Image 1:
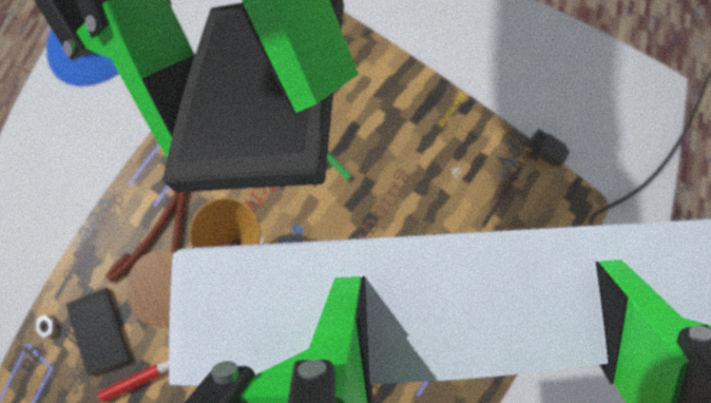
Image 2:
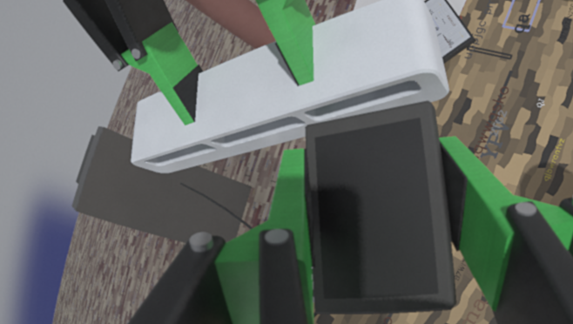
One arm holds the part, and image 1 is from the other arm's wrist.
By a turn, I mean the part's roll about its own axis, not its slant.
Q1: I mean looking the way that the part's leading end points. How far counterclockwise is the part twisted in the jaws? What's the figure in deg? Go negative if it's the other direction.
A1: 25
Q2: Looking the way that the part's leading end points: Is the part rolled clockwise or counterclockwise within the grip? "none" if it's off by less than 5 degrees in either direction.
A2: Counterclockwise
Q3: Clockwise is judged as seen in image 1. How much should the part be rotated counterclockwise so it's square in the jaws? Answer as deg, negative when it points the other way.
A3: 25
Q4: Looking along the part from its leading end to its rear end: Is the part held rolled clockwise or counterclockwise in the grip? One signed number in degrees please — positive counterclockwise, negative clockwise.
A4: -25
